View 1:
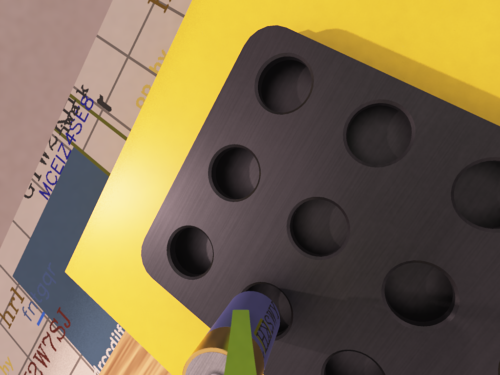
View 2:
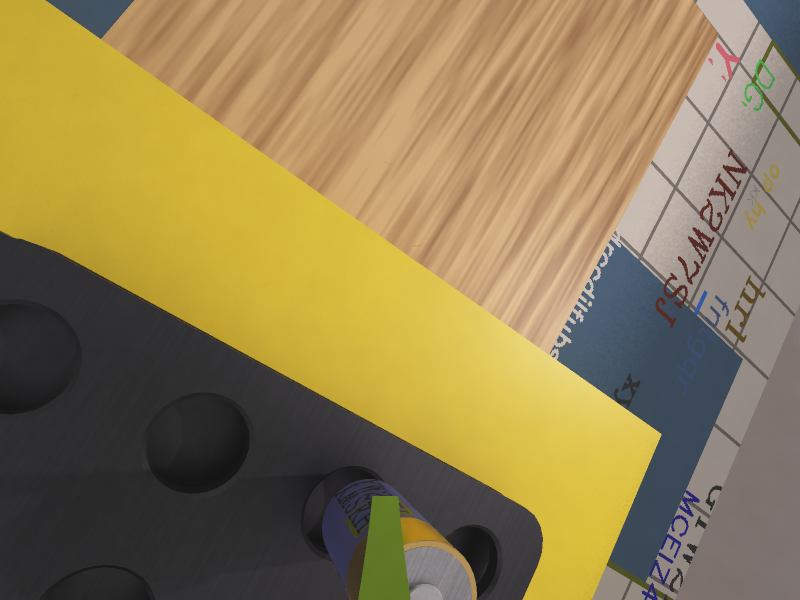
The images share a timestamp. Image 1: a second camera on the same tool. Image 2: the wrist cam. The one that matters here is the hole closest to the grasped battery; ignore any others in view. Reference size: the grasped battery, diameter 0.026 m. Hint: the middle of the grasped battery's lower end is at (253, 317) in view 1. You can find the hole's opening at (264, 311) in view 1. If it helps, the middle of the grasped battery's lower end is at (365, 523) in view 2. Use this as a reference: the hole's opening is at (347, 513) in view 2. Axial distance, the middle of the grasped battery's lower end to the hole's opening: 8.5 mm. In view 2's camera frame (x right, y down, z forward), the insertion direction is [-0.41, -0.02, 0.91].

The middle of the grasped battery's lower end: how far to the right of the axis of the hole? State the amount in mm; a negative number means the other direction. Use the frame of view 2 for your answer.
+2.6
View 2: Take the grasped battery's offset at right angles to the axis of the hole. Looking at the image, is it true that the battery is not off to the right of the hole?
No
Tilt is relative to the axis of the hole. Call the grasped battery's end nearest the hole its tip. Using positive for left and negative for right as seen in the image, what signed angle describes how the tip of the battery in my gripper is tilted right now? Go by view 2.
-6.8°
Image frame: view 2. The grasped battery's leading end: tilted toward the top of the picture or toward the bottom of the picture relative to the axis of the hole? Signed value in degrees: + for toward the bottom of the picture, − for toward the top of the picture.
+4.3
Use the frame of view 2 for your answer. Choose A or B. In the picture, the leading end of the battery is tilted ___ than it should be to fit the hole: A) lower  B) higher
A
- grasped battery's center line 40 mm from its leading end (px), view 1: (226, 367)
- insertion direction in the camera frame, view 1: [0.37, -0.01, 0.93]
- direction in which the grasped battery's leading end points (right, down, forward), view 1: [0.25, -0.09, 0.96]
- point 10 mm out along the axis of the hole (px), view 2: (358, 526)
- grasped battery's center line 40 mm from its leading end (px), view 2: (406, 582)
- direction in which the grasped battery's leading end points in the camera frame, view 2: [-0.30, 0.05, 0.95]
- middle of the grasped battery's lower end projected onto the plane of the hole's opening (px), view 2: (355, 512)
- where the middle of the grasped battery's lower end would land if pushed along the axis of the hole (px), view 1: (259, 310)
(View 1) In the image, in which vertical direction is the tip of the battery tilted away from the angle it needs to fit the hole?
Up
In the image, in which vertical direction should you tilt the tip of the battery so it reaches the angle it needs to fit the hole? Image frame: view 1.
Down
